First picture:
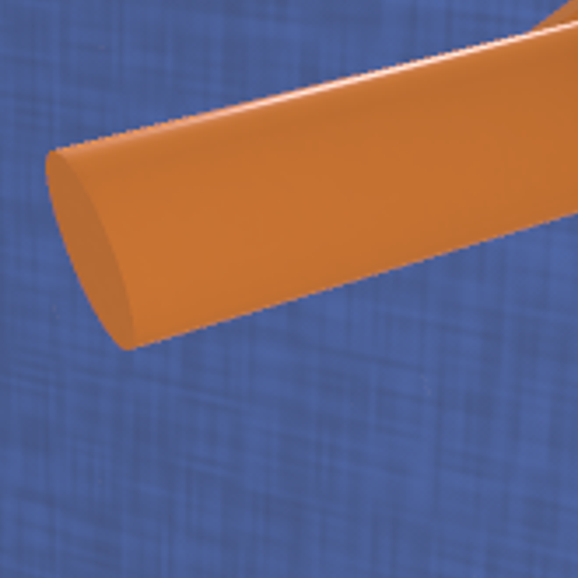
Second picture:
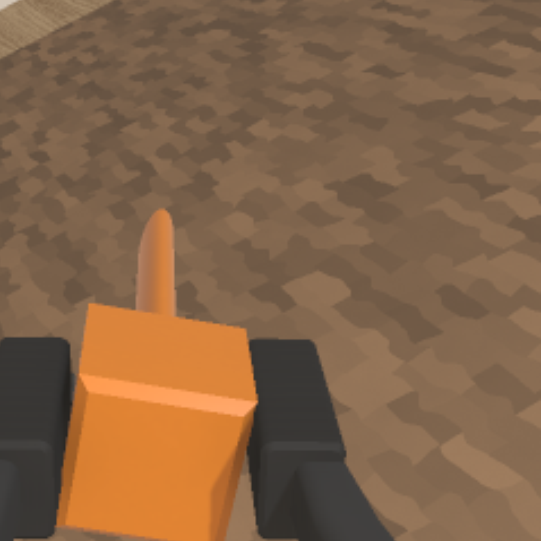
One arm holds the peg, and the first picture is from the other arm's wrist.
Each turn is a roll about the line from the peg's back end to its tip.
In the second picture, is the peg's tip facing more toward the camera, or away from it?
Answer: away

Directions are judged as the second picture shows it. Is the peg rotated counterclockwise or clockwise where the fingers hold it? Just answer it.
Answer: clockwise

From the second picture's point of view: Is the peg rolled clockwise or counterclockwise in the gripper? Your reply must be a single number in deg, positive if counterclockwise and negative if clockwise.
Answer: -10
